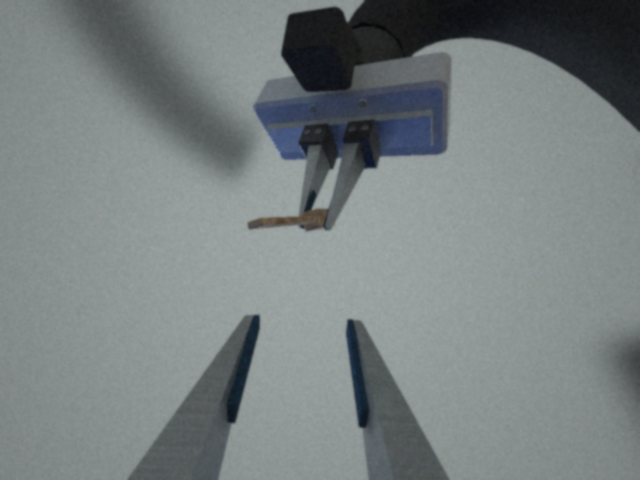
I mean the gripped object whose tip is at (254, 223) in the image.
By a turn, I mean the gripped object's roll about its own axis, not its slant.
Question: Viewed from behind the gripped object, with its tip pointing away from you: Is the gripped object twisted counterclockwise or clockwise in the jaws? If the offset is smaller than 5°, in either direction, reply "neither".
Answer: Clockwise
